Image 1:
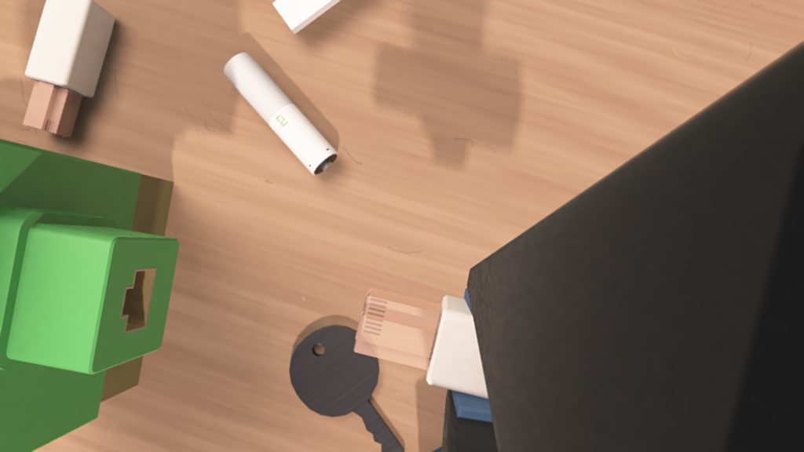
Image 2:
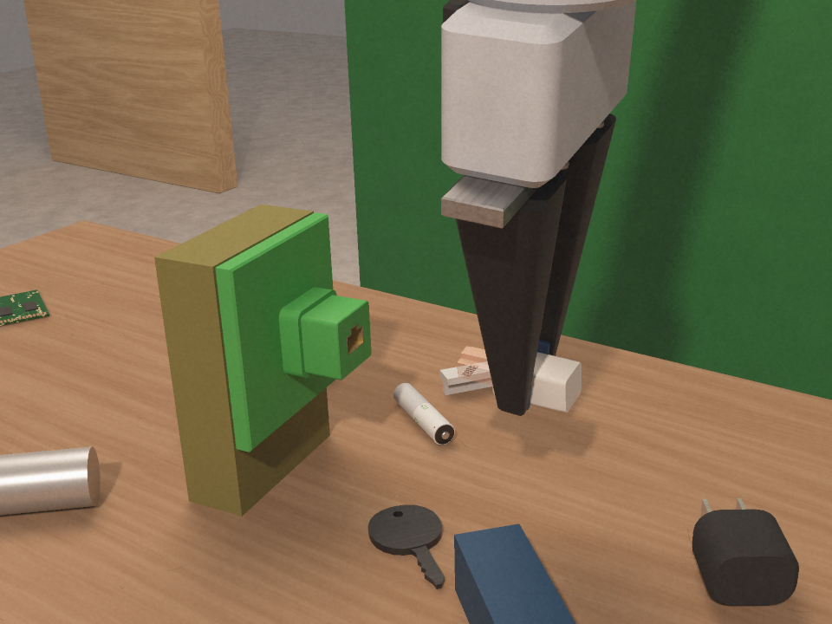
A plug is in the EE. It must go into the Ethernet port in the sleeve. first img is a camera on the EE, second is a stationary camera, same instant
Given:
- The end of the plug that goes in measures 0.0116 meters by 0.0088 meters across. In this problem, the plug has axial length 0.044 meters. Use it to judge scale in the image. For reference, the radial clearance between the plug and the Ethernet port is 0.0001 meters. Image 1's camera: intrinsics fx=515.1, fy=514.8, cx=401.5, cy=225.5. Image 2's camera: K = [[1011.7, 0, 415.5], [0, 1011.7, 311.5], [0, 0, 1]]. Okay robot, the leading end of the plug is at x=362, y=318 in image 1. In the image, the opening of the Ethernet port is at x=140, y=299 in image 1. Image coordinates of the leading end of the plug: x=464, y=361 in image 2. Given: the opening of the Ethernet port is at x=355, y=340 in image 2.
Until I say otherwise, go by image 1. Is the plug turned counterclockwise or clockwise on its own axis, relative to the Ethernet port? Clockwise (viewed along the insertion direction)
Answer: counterclockwise
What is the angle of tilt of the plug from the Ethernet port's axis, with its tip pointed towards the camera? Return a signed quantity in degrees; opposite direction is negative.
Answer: 1.2
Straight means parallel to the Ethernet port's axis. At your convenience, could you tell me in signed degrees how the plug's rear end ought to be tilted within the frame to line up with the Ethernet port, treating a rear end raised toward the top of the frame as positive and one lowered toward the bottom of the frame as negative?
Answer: +3.8°
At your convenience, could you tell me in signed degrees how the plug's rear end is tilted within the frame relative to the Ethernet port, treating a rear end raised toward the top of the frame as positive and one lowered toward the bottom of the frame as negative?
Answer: -3.8°
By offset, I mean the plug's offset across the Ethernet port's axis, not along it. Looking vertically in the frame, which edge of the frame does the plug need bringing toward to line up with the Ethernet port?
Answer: The bottom edge
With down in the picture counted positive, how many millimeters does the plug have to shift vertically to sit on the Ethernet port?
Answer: 4 mm
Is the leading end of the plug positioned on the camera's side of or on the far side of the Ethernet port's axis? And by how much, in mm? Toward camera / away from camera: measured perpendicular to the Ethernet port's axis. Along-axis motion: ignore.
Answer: far side, 2 mm
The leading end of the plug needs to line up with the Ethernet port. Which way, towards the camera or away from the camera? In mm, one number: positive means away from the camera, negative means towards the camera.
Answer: -2
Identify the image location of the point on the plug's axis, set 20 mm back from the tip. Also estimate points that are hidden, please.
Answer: x=459, y=342
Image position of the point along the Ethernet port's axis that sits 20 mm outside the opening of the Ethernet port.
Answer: x=236, y=316
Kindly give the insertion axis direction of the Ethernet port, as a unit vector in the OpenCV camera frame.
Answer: [-0.98, -0.16, 0.07]
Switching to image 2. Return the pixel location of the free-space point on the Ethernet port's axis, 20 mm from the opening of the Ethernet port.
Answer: x=401, y=348
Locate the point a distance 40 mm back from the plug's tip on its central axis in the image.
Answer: x=564, y=385
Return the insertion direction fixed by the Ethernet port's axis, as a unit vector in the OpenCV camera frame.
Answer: [-0.90, -0.15, 0.42]
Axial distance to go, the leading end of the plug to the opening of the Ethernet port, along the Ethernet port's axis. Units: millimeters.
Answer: 45 mm
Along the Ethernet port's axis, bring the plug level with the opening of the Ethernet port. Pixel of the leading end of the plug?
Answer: x=359, y=342
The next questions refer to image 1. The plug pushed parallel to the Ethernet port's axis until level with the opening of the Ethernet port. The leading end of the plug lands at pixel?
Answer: x=150, y=281
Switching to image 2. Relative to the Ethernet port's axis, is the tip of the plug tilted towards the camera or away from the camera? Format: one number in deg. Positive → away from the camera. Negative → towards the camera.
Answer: 3.2
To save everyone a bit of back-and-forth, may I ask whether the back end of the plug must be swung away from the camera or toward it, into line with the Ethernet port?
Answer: Away
